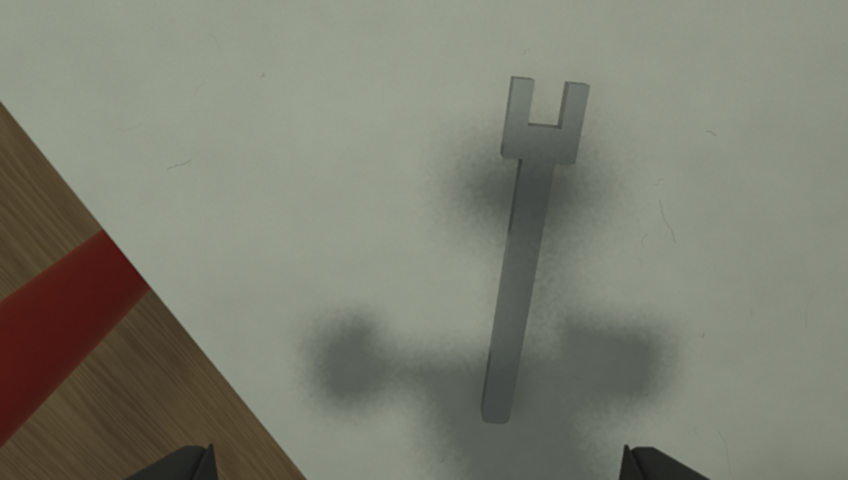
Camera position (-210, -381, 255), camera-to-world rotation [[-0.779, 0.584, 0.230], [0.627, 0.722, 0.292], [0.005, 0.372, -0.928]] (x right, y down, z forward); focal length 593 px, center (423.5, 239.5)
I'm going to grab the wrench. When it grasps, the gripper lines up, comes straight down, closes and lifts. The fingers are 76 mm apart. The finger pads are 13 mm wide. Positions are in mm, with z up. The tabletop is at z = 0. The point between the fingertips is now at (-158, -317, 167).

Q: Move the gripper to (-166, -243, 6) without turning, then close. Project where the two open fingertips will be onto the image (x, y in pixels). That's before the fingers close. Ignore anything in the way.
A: (451, 308) and (611, 309)

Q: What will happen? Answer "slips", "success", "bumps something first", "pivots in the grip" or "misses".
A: success

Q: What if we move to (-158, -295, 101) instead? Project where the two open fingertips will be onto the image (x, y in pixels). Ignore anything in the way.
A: (341, 357) and (592, 358)
